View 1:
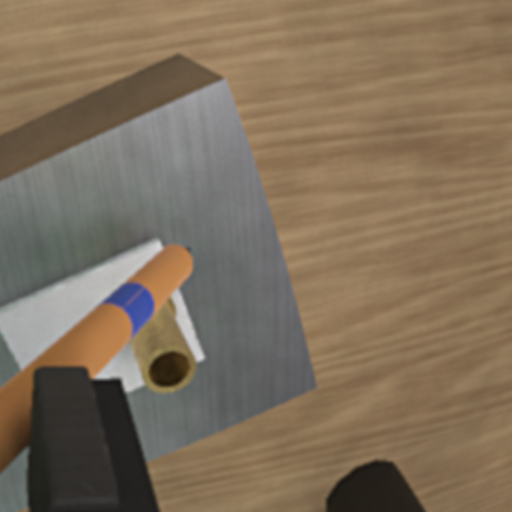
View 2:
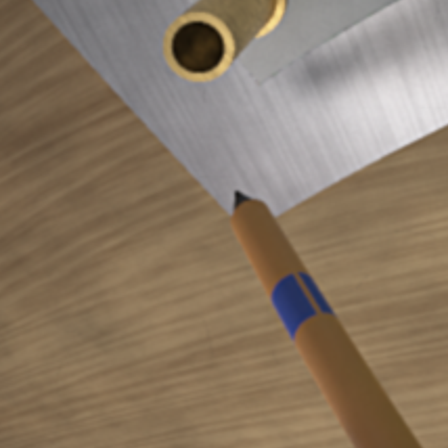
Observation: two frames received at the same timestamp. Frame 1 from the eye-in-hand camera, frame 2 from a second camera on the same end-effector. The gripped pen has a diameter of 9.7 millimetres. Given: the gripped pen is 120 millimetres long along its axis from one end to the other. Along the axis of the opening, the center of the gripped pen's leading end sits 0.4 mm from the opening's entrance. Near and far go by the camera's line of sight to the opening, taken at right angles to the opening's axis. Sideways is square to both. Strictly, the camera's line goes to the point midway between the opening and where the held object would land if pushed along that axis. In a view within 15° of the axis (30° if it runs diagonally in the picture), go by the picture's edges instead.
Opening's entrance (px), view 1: [169, 369]
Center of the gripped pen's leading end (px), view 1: [188, 249]
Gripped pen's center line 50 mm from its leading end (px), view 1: [122, 314]
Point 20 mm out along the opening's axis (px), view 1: [186, 410]
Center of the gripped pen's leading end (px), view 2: [236, 192]
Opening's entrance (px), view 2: [197, 47]
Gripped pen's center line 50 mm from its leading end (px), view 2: [304, 311]
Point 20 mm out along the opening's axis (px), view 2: [160, 86]
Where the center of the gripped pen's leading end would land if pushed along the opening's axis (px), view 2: [236, 191]
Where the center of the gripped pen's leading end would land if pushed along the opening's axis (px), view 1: [187, 248]
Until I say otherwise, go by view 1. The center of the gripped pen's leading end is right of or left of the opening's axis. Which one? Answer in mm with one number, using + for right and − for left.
20.8
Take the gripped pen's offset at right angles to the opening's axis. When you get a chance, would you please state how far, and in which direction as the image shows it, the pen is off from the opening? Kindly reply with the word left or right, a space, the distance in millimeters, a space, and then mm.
right 20.8 mm
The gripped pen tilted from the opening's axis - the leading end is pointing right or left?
Right
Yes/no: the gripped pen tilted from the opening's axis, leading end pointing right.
Yes
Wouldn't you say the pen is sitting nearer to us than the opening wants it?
Yes
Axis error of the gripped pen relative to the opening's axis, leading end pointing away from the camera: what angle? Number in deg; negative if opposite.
23
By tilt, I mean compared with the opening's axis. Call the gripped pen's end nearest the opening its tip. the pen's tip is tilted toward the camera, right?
no
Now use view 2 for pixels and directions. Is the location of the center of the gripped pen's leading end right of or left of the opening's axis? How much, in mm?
Right, 28.8 mm
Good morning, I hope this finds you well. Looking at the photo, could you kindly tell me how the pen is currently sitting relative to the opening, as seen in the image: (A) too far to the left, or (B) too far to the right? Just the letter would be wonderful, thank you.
B
